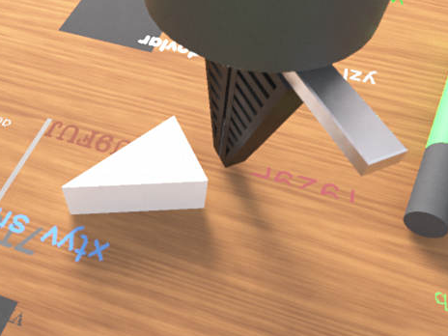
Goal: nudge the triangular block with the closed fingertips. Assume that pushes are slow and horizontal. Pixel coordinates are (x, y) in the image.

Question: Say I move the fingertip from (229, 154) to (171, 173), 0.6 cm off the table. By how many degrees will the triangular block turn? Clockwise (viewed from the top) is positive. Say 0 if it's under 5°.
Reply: 0

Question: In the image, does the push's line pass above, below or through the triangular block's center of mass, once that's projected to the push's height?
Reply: Through it

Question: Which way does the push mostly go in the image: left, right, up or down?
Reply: left
